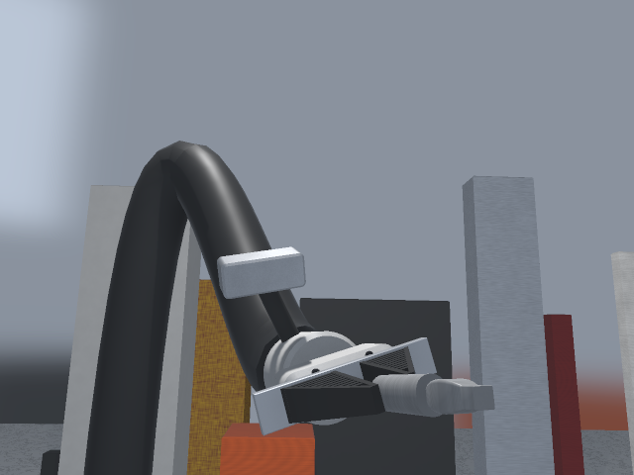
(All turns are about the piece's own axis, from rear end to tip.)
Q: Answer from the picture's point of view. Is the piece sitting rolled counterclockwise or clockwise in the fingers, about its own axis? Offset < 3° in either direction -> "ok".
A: clockwise
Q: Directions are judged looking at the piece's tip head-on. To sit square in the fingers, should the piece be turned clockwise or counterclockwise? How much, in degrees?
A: counterclockwise, 16°
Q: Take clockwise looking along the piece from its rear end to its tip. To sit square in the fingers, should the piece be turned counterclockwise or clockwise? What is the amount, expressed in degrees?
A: clockwise, 16°
